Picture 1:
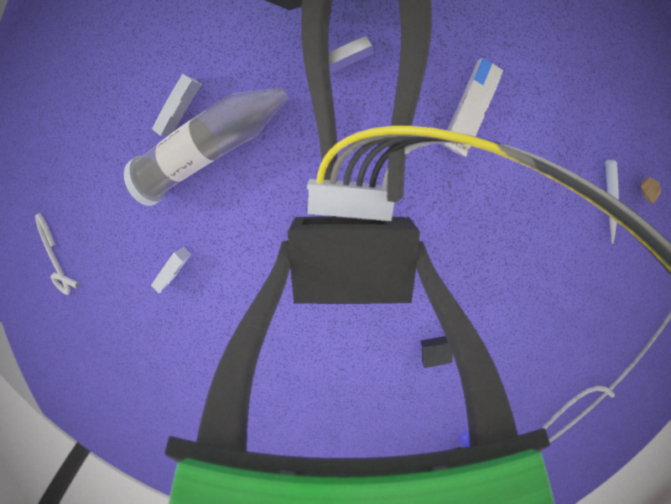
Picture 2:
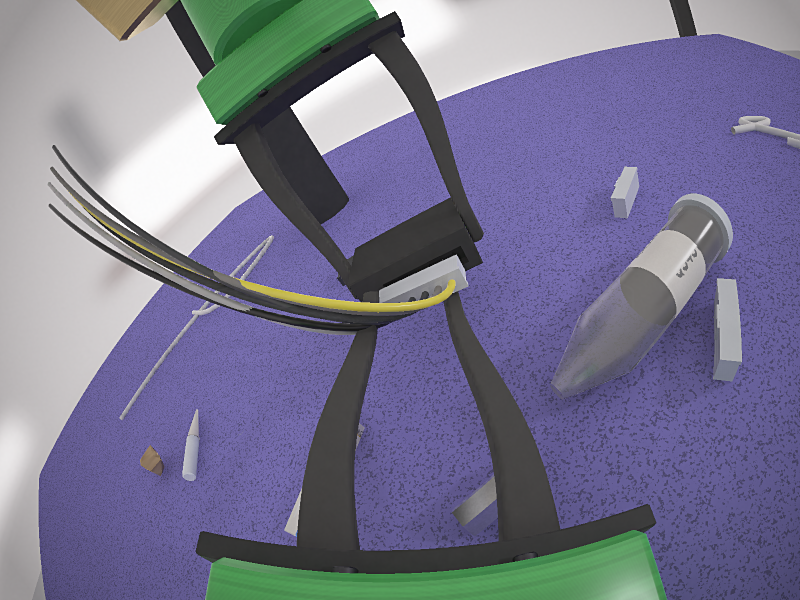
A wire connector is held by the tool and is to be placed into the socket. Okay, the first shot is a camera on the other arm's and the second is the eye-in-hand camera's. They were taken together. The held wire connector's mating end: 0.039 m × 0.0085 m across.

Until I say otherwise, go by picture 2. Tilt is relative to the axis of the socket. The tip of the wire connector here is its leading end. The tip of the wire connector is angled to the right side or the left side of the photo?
It is angled to the right side.

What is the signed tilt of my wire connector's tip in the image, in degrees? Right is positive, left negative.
7°

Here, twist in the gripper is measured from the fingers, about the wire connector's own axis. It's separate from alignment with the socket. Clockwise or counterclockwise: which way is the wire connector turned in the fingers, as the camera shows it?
counterclockwise

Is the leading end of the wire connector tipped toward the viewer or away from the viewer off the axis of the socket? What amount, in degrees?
4° away

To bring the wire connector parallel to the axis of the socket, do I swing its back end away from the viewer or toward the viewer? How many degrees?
4° away

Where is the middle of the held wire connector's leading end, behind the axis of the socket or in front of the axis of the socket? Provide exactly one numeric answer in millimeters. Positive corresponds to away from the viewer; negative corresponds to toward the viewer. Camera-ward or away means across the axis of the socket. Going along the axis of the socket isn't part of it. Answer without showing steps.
1.1

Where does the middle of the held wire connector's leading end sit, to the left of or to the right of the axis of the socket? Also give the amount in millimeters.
2.2 mm left

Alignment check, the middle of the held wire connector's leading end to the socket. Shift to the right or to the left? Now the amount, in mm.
2.2 mm right
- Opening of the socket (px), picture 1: (344, 221)
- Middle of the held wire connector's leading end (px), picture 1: (349, 214)
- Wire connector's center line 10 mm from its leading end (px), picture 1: (351, 194)
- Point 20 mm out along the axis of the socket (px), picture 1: (344, 180)
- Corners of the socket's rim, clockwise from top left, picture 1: (304, 218), (384, 218), (386, 224), (301, 224)
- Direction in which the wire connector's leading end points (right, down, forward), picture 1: [-0.09, 0.86, 0.51]
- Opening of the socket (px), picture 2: (425, 273)
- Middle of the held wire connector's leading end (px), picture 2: (421, 280)
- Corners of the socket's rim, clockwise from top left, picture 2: (382, 284), (460, 245), (469, 261), (392, 299)
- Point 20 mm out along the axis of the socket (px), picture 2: (429, 298)
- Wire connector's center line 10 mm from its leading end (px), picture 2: (419, 291)
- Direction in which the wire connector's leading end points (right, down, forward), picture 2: [0.10, -0.53, 0.84]
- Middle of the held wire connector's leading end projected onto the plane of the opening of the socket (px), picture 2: (420, 276)
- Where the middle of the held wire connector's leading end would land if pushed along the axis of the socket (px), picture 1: (349, 221)

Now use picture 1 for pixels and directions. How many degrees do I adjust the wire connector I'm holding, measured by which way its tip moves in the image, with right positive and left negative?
5°

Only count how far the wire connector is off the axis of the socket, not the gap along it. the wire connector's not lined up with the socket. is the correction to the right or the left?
to the left
